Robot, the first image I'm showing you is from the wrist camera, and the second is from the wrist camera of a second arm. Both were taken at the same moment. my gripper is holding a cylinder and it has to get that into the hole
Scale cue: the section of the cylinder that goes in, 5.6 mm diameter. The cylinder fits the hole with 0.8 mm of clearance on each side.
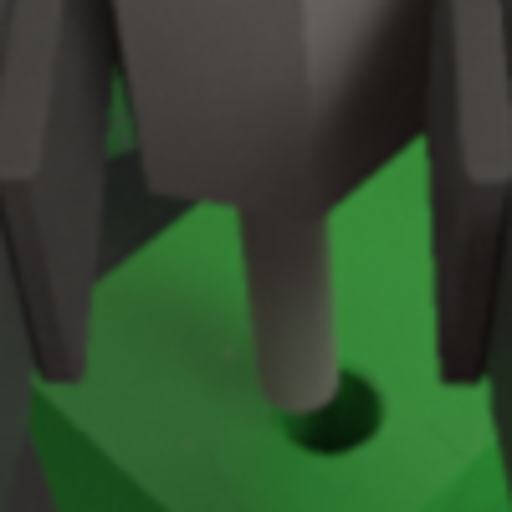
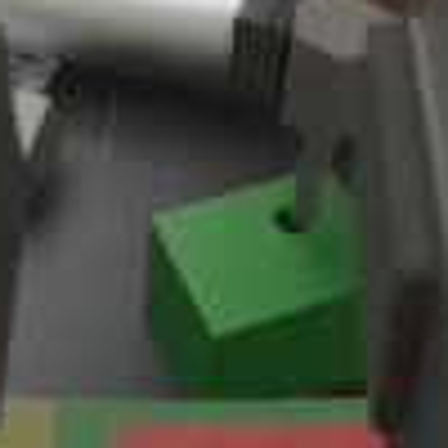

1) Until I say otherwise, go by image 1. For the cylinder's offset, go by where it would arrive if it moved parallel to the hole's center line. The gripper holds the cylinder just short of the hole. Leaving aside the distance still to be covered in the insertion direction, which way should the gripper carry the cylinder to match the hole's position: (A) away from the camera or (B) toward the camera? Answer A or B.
B

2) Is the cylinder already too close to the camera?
No

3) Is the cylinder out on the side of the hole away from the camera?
Yes

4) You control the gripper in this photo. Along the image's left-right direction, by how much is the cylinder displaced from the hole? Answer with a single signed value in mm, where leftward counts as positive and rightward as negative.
+2.0 mm
